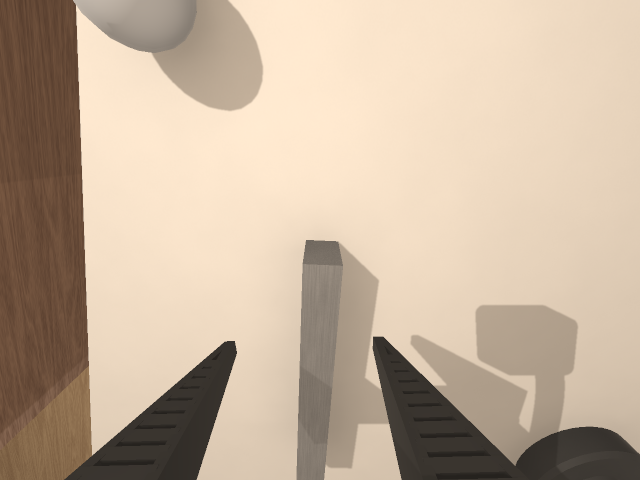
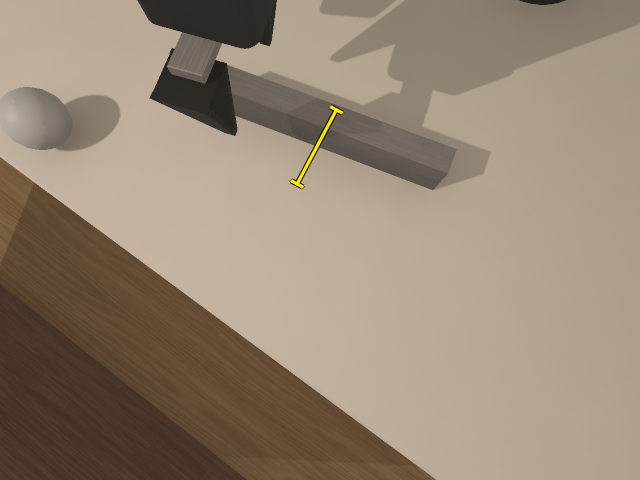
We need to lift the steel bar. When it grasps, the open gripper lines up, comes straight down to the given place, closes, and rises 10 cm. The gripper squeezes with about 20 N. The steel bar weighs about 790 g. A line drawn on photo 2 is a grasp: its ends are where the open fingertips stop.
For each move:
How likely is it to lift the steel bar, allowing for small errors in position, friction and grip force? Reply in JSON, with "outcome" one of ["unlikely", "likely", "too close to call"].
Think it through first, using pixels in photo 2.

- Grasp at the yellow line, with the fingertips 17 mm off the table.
Open fingertips: (297, 183) and (336, 109)
Way in: clear.
The fingers overlap it by 15 mm from their tips.
Width at the pads: 18 mm
Once gripped, the pads press on it head-on.
Weight: about 790 g
Center of mass: (327, 127), 1 mm horizontally from the middle of where it's gripped
The pads can hold that.
Answer: {"outcome": "likely"}
